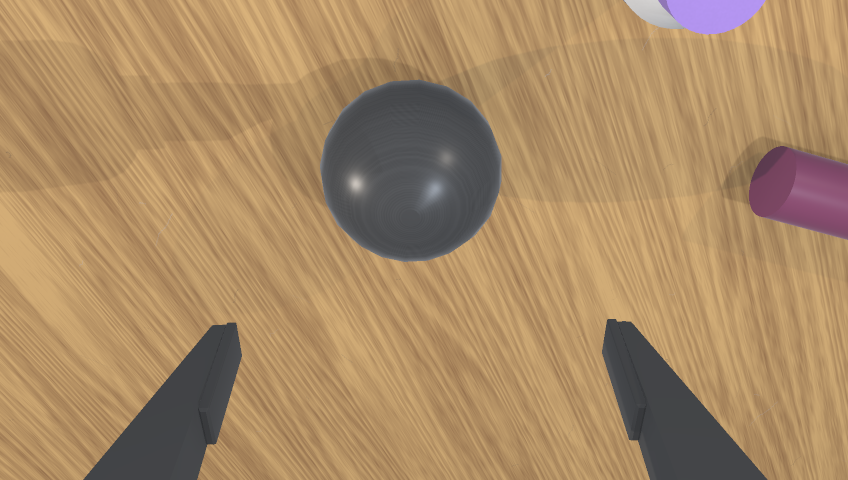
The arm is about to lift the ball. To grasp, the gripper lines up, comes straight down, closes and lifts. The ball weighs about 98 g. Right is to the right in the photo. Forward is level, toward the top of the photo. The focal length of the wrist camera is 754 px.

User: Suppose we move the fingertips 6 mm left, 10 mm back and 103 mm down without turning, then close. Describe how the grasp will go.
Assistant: It slips out of the fingers as they lift.

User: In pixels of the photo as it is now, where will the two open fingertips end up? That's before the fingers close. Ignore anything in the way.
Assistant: (286, 164) and (520, 162)

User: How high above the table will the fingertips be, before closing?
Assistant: 59 mm
